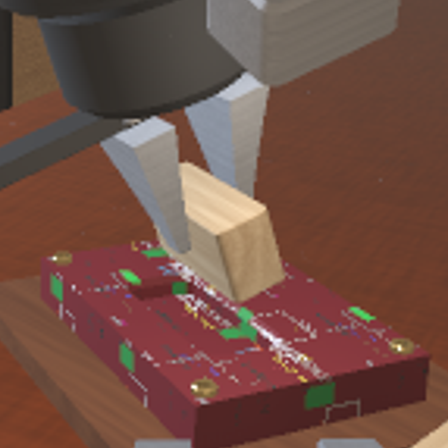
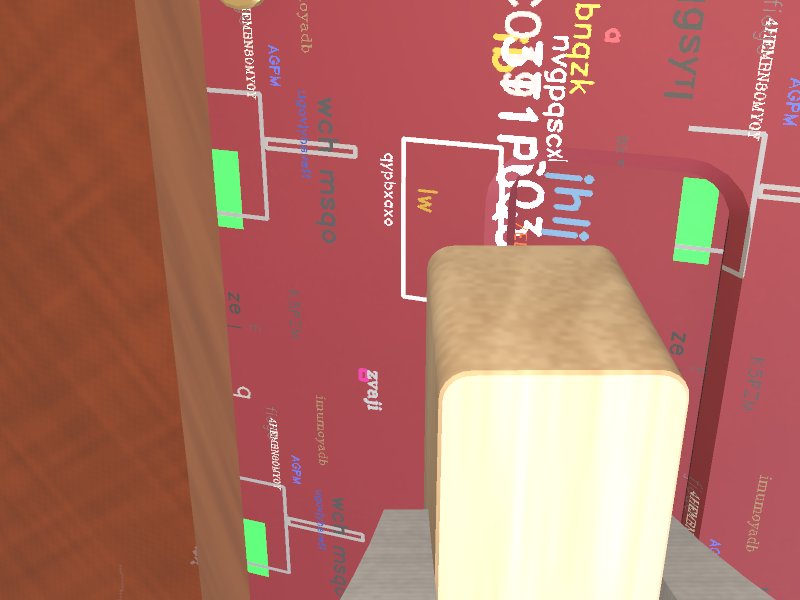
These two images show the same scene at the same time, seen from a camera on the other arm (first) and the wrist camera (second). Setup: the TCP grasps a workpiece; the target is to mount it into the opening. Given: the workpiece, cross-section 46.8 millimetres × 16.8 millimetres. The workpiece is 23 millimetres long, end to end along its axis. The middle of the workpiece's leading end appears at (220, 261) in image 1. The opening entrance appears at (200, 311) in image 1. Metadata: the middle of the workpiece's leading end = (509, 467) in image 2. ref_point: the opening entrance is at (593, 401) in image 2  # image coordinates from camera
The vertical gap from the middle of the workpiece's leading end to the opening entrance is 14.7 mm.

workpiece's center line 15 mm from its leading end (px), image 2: (530, 571)
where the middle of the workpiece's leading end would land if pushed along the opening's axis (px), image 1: (217, 307)
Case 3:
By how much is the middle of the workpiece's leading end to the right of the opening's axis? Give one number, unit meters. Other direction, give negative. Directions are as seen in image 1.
0.005
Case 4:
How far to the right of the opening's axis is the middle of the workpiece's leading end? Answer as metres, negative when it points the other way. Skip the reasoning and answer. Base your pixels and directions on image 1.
0.005
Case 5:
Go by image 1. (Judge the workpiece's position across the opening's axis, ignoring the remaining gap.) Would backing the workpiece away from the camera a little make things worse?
Yes
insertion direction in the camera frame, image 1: [-0.02, 0.95, 0.32]
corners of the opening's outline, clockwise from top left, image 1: (128, 284), (191, 273), (280, 341), (211, 355)
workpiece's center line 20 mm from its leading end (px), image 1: (203, 203)
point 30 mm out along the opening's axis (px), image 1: (204, 215)
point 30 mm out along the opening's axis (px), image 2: (541, 581)
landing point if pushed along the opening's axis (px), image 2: (539, 394)
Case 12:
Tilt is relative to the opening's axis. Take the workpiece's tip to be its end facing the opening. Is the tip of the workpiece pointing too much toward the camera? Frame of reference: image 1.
No
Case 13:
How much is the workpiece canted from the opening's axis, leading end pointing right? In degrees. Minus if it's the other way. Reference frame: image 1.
16
